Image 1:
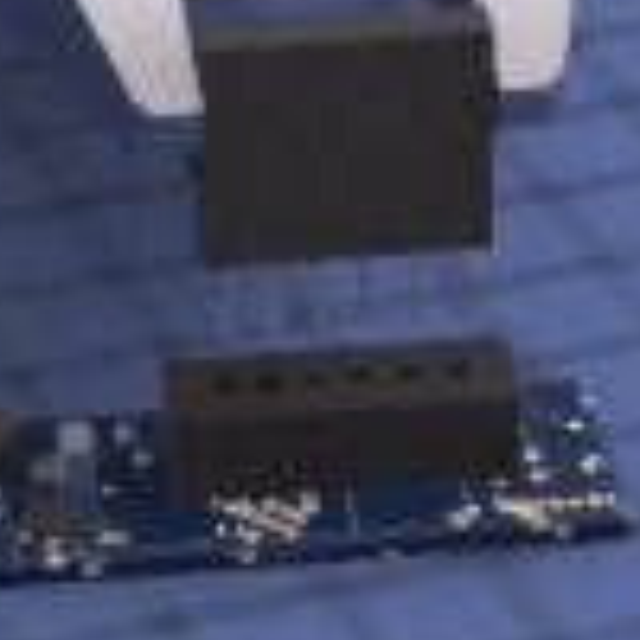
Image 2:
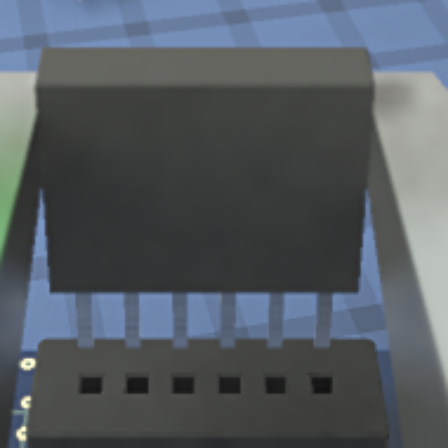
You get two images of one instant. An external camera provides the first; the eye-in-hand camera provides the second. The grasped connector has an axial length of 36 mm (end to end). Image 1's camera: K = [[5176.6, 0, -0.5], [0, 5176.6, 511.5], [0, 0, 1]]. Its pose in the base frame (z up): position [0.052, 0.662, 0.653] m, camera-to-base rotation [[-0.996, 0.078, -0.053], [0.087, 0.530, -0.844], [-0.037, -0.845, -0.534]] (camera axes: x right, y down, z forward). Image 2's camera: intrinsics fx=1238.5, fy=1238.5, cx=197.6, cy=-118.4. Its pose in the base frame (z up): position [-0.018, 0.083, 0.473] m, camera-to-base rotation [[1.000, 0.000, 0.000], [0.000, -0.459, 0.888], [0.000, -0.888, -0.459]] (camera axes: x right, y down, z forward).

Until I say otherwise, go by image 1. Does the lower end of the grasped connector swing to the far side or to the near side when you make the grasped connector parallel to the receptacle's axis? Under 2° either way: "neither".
neither

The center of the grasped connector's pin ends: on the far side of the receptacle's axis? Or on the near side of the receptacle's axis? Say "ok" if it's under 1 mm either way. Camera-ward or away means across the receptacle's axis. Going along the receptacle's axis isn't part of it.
ok

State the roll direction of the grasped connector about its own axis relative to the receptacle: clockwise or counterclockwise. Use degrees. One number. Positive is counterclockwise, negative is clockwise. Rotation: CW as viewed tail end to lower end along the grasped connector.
0

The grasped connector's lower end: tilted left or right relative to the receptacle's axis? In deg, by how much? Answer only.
0°
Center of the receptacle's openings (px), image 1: (340, 376)
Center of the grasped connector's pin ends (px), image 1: (343, 325)
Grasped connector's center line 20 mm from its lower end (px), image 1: (343, 164)
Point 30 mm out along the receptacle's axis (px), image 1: (339, 134)
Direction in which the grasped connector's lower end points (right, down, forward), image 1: [0.04, 0.84, 0.53]
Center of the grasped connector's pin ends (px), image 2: (203, 341)
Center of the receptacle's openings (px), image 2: (207, 383)
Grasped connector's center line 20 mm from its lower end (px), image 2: (204, 198)
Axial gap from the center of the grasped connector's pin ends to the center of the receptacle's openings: 0.64 cm
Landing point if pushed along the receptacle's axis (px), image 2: (203, 383)
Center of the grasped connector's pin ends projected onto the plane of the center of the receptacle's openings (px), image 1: (343, 375)
